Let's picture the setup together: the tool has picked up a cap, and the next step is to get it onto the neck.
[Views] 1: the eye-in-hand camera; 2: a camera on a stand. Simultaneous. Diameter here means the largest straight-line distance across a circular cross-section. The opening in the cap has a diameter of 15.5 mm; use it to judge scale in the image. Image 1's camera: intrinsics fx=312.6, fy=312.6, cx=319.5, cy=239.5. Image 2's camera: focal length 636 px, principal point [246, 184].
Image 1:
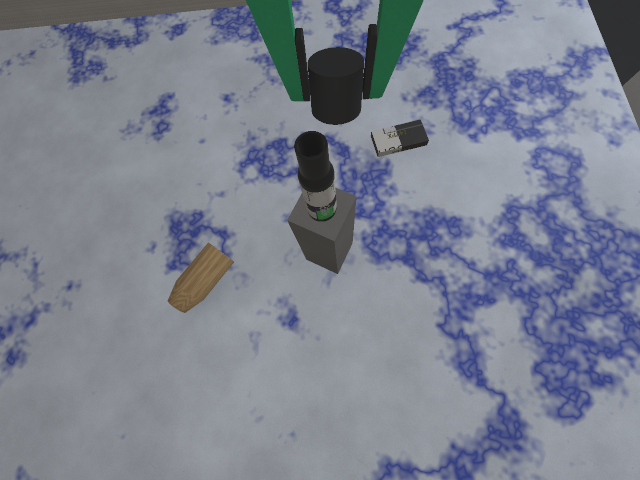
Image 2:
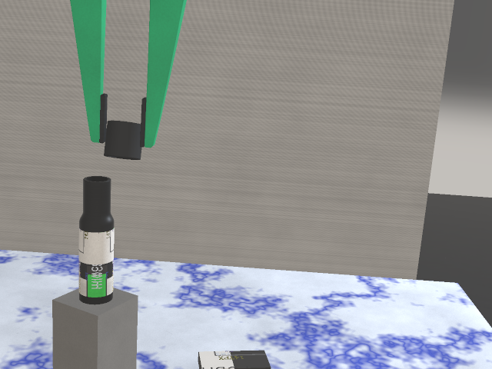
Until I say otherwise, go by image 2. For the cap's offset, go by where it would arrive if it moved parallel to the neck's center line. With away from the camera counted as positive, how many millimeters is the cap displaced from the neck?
4.8 mm

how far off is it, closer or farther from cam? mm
farther, 4.8 mm

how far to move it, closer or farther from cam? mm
closer, 4.8 mm

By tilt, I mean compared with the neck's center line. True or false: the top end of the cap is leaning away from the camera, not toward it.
True

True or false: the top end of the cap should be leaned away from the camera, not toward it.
False

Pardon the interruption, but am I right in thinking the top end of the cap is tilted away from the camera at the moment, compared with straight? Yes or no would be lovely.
Yes

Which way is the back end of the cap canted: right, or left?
It's canted right.

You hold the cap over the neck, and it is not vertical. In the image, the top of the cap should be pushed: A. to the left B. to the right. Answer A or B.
A

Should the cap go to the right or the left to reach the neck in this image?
The left

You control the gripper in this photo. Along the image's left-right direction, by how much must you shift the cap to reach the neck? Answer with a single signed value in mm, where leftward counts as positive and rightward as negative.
+12.1 mm

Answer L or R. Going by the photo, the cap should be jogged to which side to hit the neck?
L
